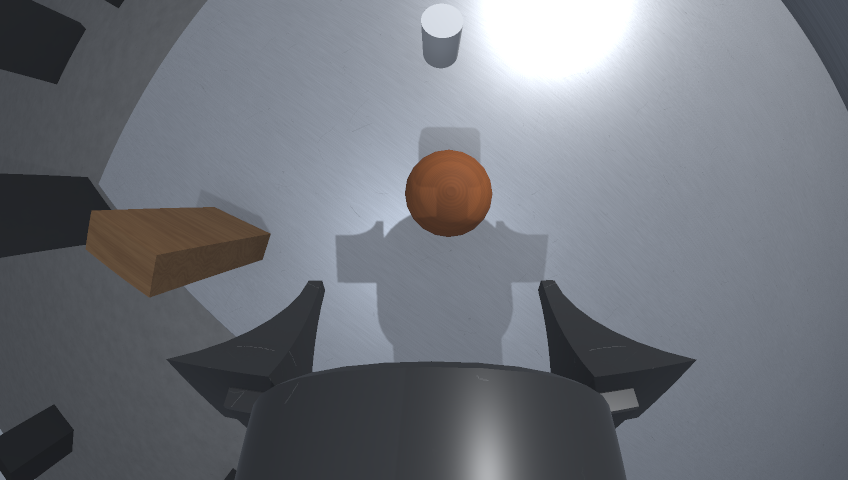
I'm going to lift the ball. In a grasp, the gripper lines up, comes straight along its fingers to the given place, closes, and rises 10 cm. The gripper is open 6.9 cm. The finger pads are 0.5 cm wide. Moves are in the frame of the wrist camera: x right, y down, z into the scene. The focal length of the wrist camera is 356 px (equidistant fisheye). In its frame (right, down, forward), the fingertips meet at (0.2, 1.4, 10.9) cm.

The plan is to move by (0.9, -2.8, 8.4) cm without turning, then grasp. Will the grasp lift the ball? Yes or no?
No
